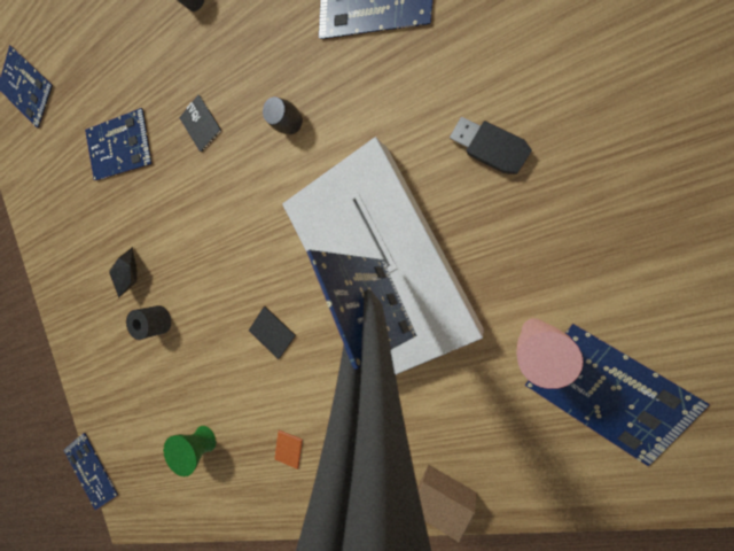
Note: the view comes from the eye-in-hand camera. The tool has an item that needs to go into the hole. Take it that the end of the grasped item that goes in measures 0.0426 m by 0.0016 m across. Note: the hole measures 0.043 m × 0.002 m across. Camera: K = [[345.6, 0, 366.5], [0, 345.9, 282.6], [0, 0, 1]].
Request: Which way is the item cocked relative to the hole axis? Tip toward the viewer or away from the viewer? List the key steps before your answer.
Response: Tip at [399, 297]
50 mm back along its center line: [355, 304]
If it were straight, that would be at [364, 316]
The difference has a component of 7.2 px away from the viewer
At about 2.46 px/mm, that's 7.2 / 2.46 = 2.9 mm
Its back end leans asin(2.9 / 50) = 3° that way, so its tip points toward the viewer
Final answer: Toward
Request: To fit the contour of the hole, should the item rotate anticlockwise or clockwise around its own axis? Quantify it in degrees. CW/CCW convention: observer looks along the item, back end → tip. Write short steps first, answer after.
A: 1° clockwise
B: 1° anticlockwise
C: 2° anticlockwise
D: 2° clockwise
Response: Across its tip, its midline runs from [382, 260] to [416, 336]
Matched to the hole, that would run from [381, 260] to [417, 335]
So it's rolled about 2° clockwise
Final answer: C
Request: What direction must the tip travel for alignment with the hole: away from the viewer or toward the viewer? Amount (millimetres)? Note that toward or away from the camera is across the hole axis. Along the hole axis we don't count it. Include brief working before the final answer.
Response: Tip at [399, 297], hole at [371, 232]
Gap along the axis ≈ 14.4 mm
Pushed straight in, it lands at [405, 293]
Its miss has a component of 23.5 px toward the viewer
Scale that way ≈ 1.74 px/mm
Offset = 23.5 / 1.74 = 13.5 mm
Final answer: 13.5 mm away
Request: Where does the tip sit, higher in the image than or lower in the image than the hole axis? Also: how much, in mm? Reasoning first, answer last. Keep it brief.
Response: Tip at [399, 297], hole at [371, 232]
Gap along the axis ≈ 14.4 mm
Pushed straight in, it lands at [405, 293]
Its miss has a component of 66.1 px toward the bottom of the picture
Scale that way ≈ 1.81 px/mm
Offset = 66.1 / 1.81 = 36.5 mm
Final answer: 36.5 mm lower
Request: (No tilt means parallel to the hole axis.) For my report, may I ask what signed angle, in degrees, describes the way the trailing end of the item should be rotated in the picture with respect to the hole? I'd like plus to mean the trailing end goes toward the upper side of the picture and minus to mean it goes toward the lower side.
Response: -6°
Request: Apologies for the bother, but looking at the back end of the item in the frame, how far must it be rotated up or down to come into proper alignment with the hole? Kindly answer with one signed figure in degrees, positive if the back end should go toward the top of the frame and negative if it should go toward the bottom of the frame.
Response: -6°
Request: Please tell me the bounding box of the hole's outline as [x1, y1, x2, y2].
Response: [352, 198, 390, 267]
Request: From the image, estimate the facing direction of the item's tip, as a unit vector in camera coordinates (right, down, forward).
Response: [0.41, -0.01, 0.91]
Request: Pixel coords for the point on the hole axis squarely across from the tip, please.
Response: [362, 231]
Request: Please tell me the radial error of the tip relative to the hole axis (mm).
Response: 38.9
